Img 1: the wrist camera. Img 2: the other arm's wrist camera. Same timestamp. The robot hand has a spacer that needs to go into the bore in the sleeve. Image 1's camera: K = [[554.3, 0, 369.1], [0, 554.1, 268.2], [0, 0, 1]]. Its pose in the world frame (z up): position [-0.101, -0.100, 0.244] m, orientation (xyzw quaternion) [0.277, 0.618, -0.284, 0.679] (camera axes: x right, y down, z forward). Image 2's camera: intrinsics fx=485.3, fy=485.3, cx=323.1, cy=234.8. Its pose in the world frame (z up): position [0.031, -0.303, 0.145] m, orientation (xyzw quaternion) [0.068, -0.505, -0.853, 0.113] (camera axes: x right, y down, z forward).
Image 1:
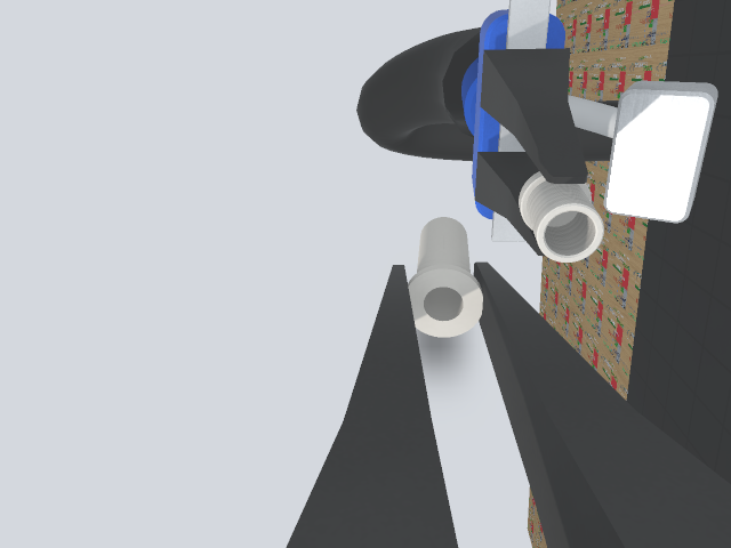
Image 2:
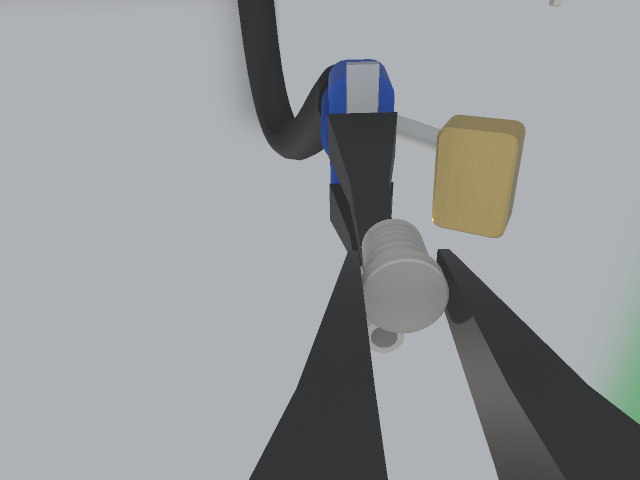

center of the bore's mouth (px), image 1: [570, 234]
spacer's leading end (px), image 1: [443, 238]
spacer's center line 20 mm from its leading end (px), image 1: [443, 276]
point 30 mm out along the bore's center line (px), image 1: [601, 297]
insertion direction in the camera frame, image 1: [0.12, -0.46, 0.88]
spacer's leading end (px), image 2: [384, 337]
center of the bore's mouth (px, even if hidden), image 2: [392, 245]
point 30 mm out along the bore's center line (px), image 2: [381, 202]
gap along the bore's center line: 1.8 mm
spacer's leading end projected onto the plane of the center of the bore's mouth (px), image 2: [384, 341]
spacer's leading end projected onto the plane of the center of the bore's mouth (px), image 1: [443, 235]

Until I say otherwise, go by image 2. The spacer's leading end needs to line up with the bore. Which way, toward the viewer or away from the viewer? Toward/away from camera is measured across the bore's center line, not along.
toward

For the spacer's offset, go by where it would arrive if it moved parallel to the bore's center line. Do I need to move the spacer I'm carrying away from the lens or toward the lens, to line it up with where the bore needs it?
I need to move it toward the lens.

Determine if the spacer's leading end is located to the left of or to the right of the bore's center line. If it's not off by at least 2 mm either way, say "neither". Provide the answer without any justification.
left

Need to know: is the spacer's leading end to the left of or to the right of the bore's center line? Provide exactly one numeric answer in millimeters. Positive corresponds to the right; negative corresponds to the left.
-6.6

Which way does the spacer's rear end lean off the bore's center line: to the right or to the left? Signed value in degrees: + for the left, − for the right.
-0.4
